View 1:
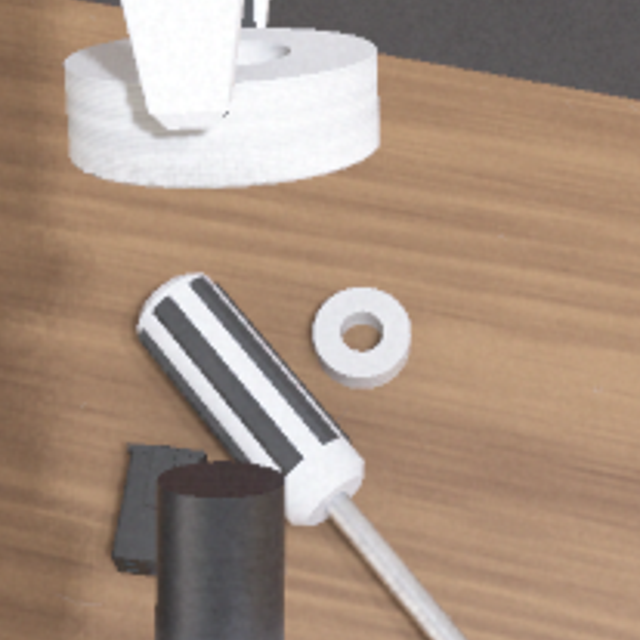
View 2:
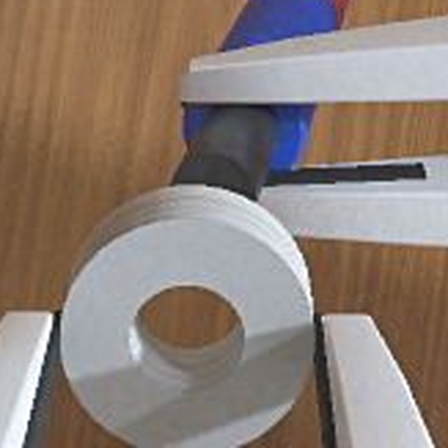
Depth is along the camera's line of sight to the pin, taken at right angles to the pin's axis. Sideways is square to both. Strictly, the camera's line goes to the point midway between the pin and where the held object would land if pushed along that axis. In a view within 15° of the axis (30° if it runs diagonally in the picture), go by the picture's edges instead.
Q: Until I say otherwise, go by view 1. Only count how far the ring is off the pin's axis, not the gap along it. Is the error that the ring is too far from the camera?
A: No
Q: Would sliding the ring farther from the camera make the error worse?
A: No
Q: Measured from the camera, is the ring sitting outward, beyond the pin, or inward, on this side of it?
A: Inward
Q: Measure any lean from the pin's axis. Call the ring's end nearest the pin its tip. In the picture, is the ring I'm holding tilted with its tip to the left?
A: No
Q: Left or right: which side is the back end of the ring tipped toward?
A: Left
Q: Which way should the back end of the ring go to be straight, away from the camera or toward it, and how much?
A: Away from the camera, 9 degrees.
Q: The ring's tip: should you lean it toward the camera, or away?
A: toward
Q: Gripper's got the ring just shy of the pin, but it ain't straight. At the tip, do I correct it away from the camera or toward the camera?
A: Toward
